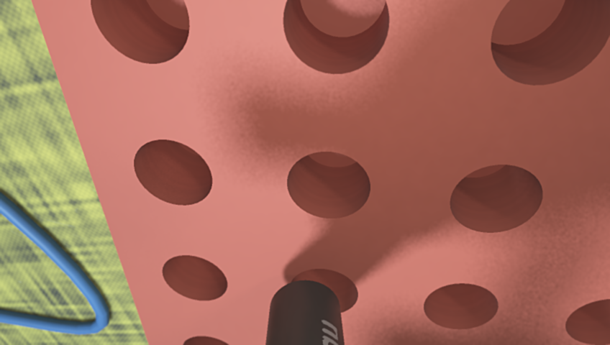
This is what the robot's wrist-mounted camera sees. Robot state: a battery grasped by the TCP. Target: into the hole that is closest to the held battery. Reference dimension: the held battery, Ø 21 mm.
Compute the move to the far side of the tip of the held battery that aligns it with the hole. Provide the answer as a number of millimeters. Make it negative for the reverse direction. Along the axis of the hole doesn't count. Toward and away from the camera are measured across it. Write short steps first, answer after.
Leading end at (305, 309), hole at (323, 292)
Gap along the axis ≈ 9.8 mm
Pushed straight in, it lands at (309, 283)
Its miss has a component of 7.0 px to the near side
Scale that way ≈ 2.08 px/mm
Offset = 7.0 / 2.08 = 3.4 mm
Answer: 3.4

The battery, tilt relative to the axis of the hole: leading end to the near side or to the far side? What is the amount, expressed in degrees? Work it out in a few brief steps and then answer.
Leading end at (305, 309)
10 mm back along its center line: (305, 332)
If it were straight, that would be at (300, 338)
The difference has a component of 5.5 px to the near side
At about 2.14 px/mm, that's 5.5 / 2.14 = 2.6 mm
Its back end leans asin(2.6 / 10) = 15° that way, so its leading end points to the far side
Answer: Far side, 15 deg
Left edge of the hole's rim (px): (289, 287)
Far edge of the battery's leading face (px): (302, 337)
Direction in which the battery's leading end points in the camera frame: [0.00, -0.36, 0.93]
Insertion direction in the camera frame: [0.13, -0.57, 0.81]
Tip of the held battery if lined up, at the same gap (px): (320, 318)
